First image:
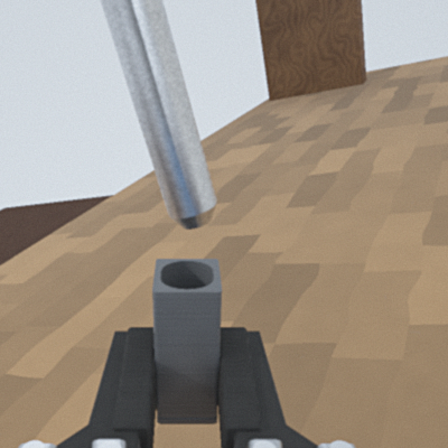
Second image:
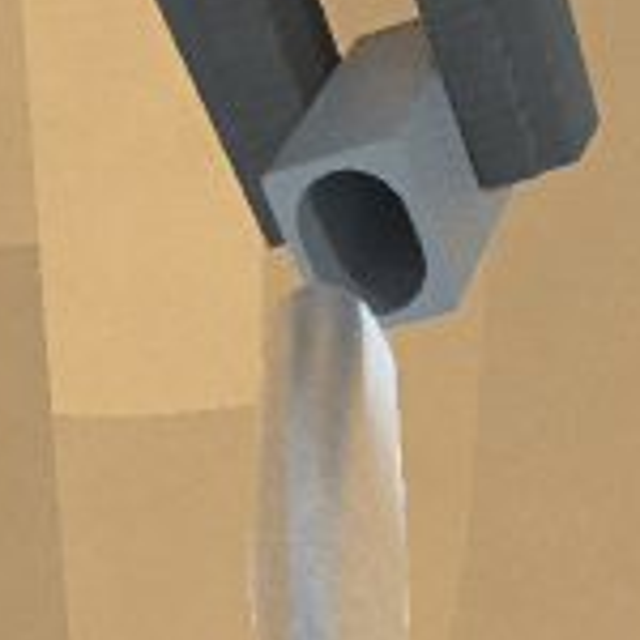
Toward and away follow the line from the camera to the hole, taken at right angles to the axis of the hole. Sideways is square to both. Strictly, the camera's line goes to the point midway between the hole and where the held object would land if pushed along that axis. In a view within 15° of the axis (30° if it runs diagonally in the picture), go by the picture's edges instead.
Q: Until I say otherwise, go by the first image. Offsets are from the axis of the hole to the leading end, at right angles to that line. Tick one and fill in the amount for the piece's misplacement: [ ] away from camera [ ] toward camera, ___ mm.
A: Away from camera, 5 mm
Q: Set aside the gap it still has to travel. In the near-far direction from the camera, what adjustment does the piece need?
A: Move it nearer the camera.
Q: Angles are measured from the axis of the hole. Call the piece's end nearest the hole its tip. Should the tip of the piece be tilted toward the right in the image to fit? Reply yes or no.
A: no
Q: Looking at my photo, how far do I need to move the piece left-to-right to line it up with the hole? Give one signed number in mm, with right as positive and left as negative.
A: -2 mm
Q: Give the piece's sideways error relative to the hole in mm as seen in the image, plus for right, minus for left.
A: +2 mm
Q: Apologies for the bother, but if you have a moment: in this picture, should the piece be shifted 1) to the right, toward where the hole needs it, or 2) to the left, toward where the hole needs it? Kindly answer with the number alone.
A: 2
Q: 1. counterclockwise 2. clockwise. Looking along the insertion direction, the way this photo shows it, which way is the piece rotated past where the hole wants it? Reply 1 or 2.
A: 1
